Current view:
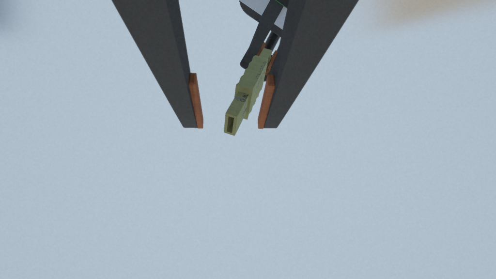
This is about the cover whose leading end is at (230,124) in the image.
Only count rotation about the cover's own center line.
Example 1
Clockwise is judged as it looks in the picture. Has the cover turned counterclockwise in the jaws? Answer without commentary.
yes
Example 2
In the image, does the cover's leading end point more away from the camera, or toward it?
toward
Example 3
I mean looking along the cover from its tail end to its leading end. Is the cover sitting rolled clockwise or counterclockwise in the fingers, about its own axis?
clockwise
